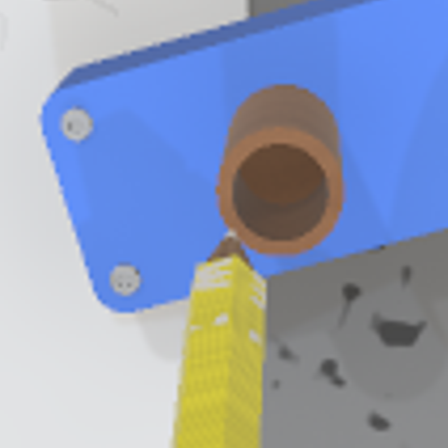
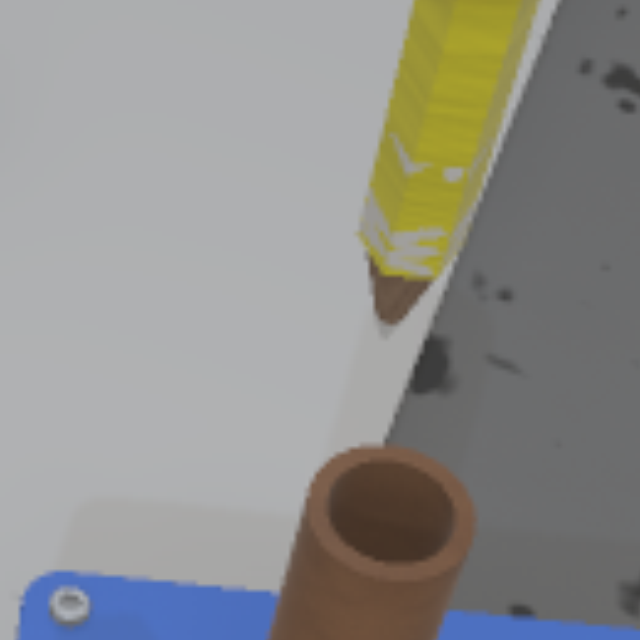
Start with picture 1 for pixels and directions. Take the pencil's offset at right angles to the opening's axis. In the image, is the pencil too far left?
Yes
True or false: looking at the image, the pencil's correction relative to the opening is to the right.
True
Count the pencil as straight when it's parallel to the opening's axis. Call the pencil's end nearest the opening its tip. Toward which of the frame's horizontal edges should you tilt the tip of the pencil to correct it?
Toward the bottom edge
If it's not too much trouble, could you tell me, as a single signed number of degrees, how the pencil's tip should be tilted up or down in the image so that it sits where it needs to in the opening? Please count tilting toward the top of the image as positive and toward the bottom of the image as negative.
-11°
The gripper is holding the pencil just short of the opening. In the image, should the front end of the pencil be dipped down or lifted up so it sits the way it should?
down
